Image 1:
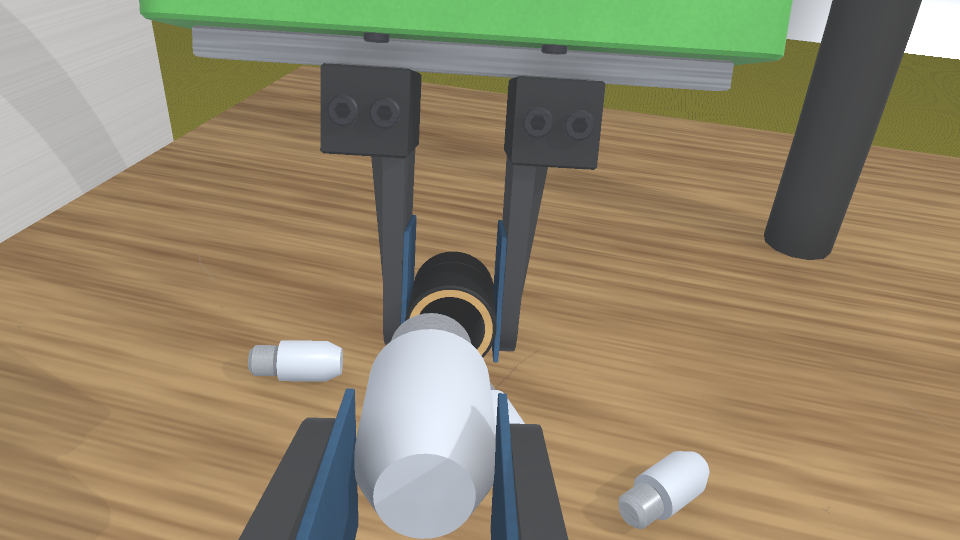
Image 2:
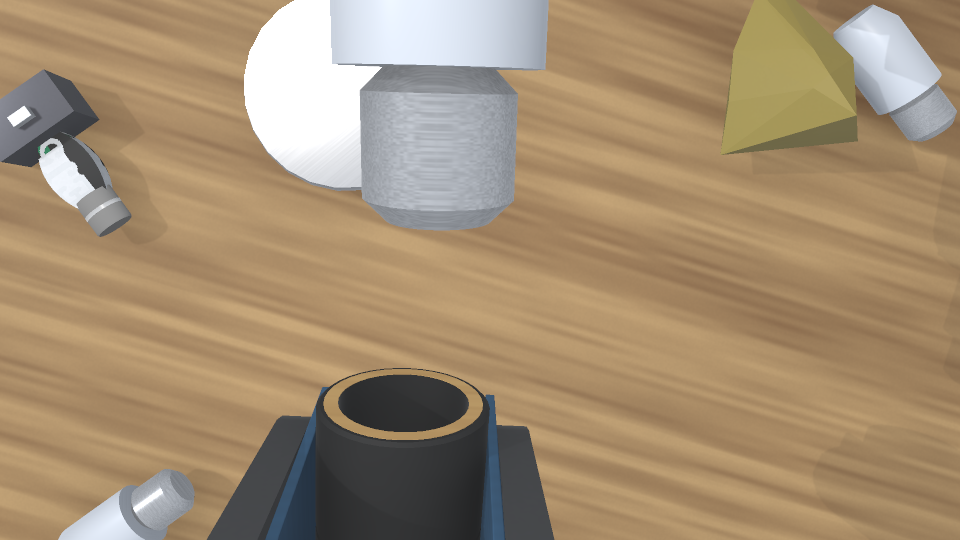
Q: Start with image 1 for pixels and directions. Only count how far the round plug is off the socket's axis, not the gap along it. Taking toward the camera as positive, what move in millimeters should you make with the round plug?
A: -7 mm
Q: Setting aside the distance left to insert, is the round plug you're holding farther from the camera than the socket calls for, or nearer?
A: Nearer
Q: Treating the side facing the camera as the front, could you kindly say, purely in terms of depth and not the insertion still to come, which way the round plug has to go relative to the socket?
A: Toward the back
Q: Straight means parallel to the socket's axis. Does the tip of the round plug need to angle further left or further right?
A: Further right
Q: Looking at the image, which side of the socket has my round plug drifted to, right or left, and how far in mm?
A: Left, 3 mm
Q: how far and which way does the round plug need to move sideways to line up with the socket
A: 3 mm right
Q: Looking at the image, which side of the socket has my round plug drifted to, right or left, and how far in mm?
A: Left, 3 mm
